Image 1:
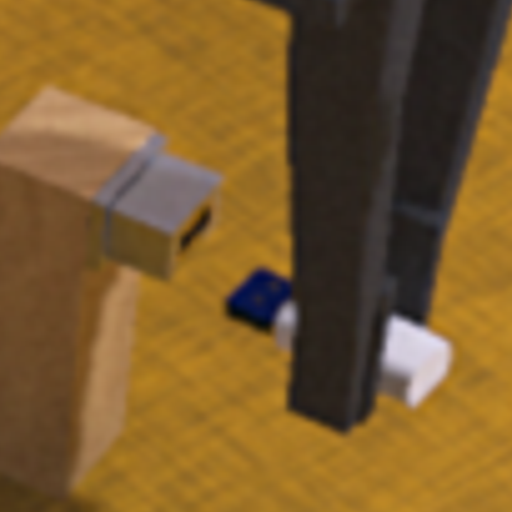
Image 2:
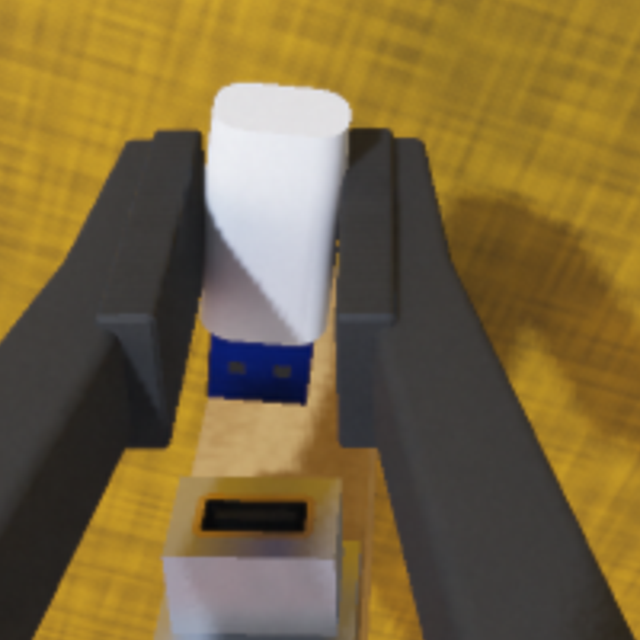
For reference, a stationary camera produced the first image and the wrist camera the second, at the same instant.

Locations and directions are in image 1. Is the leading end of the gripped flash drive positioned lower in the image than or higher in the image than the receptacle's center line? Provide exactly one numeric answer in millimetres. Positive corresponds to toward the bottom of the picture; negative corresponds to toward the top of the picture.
7.1

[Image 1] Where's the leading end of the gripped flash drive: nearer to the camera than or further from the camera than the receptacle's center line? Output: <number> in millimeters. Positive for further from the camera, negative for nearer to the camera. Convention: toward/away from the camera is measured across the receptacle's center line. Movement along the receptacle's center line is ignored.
6.8

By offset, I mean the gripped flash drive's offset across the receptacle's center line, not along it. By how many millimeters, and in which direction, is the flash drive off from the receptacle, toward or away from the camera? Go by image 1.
6.8 mm away from the camera

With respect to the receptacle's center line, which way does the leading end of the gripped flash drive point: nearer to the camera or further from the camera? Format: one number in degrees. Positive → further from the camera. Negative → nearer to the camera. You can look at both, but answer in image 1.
8.4
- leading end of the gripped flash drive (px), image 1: x=241, y=290
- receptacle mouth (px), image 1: x=195, y=230
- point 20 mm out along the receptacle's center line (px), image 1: x=291, y=269
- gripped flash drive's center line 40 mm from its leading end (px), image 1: x=424, y=372
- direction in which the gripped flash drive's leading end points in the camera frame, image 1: [-0.77, -0.41, 0.49]
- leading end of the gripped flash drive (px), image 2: x=258, y=389
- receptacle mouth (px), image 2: x=254, y=516
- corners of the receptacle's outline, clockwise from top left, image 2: x=205, y=499, x=308, y=501, x=304, y=533, x=199, y=531
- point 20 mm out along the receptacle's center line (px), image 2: x=244, y=385
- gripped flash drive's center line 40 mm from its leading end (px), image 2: x=281, y=117
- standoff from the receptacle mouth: 10.7 mm
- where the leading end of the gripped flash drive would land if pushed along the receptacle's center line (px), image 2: x=262, y=454
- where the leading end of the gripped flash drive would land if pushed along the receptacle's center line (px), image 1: x=190, y=269

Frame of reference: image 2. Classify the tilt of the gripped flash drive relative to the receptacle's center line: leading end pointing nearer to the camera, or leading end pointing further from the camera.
further

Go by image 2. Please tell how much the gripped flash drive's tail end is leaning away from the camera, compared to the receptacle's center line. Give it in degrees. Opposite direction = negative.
-5.9
